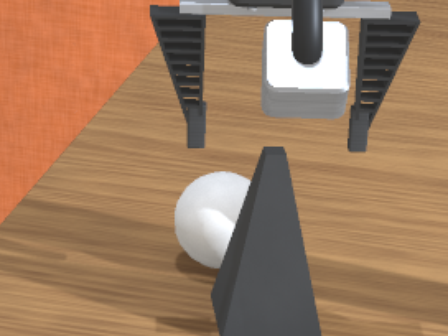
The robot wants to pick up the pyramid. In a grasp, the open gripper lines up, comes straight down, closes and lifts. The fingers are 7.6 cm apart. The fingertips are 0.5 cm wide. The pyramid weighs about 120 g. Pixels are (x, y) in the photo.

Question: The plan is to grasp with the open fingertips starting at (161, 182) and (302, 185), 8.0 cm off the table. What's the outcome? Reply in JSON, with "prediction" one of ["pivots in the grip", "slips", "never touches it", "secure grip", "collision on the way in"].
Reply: {"prediction": "secure grip"}
